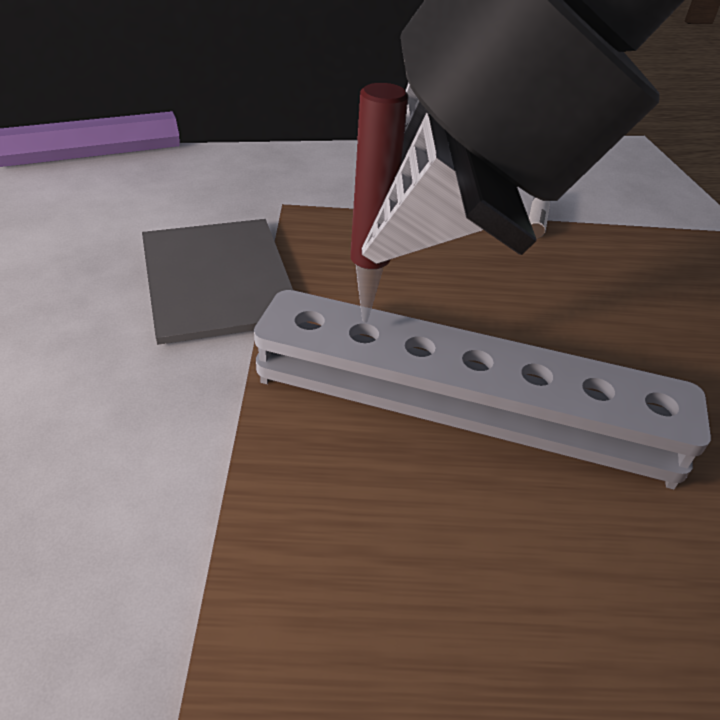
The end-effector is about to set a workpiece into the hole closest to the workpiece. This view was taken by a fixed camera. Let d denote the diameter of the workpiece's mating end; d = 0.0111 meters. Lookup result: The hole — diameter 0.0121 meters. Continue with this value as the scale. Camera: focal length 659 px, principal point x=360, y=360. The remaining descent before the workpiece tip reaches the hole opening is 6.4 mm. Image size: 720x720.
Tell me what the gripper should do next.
It's lined up and straight, so slide it straight in.
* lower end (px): x=365, y=320
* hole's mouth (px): x=363, y=333
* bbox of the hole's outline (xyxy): [348, 323, 378, 343]
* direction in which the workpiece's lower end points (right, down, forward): [-0.06, 0.73, 0.68]
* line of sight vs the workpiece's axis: 51°
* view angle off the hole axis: 49°
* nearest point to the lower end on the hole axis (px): x=365, y=320
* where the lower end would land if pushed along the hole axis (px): x=364, y=333
